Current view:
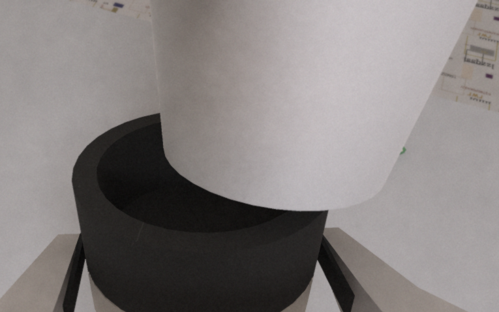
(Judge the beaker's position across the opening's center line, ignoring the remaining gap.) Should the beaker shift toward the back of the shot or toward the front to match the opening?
Toward the back

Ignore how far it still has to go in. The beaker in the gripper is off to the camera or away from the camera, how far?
To the camera, 5.3 mm.

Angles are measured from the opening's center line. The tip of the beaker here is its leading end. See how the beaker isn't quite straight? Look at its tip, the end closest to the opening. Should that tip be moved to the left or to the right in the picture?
Right

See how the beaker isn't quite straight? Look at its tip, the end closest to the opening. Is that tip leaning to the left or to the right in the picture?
Left

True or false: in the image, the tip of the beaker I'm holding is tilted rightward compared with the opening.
False

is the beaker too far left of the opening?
no

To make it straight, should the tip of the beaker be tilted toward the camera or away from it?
The tip should be tilted 6° away from the camera.

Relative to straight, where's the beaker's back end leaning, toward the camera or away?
It's leaning away from the camera.
